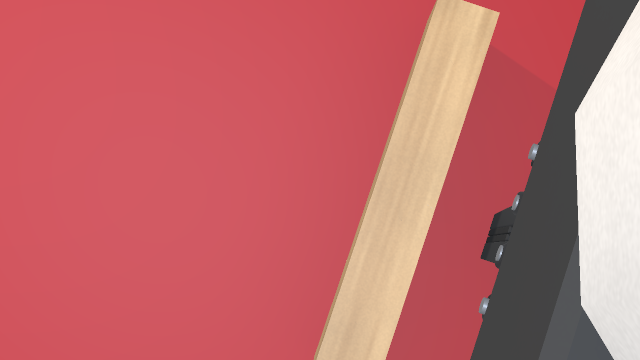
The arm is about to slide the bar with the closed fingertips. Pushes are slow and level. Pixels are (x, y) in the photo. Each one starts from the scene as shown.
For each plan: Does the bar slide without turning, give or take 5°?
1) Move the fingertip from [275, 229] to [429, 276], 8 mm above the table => No
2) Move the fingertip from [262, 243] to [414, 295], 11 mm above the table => No
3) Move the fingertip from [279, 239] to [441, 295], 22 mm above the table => No
